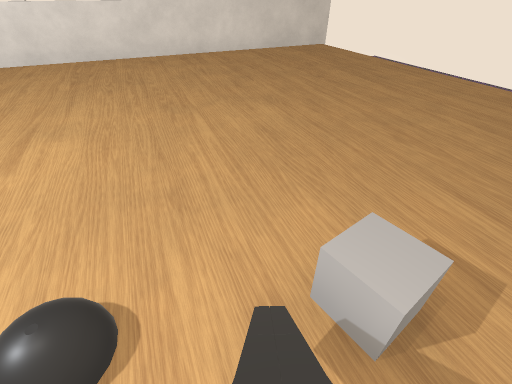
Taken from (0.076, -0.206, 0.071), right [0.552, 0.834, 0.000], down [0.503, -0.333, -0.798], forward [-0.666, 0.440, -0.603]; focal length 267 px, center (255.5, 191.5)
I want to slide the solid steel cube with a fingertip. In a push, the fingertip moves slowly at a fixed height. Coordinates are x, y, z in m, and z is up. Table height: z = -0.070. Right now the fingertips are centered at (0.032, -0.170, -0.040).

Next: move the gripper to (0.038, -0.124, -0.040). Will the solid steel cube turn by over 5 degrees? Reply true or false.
false

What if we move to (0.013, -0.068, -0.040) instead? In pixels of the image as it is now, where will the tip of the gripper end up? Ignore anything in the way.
(382, 209)

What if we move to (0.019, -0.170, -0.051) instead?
(252, 312)

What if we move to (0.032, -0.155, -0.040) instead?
(297, 304)
